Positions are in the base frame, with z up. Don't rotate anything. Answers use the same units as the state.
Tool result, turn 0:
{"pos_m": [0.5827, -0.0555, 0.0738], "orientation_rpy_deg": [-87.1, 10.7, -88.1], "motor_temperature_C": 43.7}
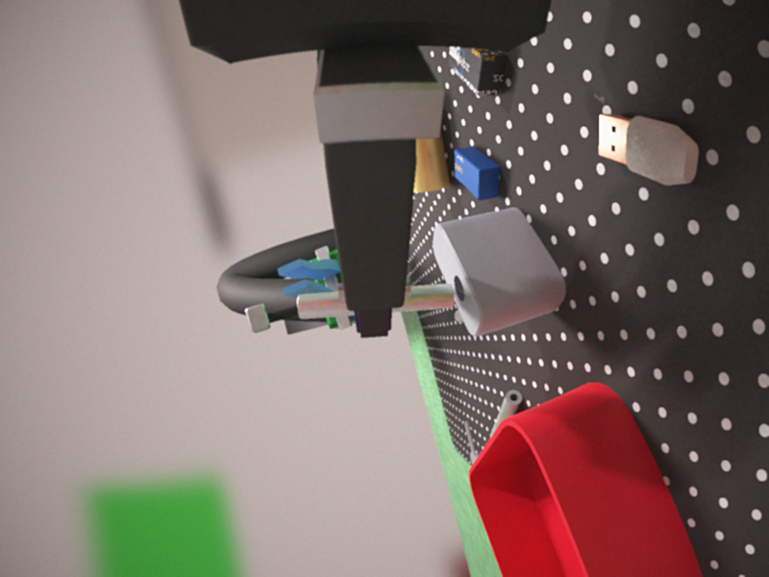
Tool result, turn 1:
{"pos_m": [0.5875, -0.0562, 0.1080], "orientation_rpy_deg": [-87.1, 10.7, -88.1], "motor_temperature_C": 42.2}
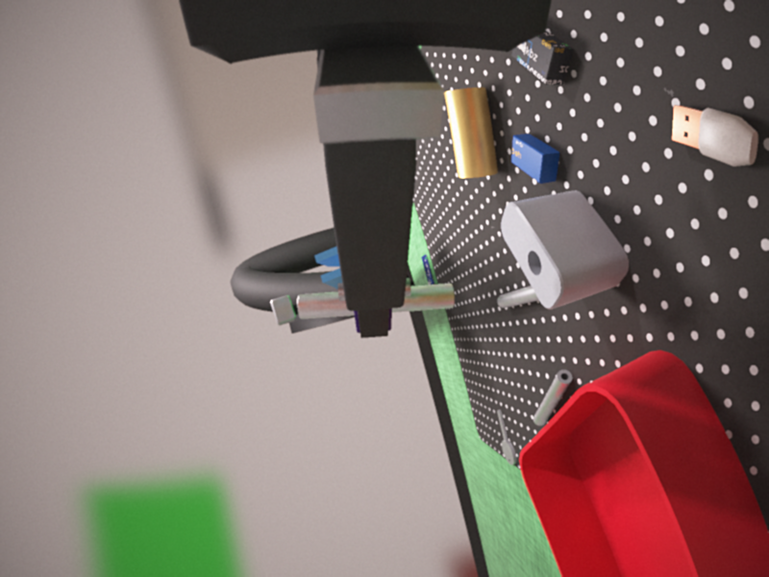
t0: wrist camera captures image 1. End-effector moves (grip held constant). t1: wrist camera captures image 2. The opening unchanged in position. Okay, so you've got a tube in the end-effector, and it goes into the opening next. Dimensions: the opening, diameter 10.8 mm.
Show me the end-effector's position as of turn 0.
[0.5827, -0.0555, 0.0738]
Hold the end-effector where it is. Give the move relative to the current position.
[0.0000, 0.0000, 0.0000]
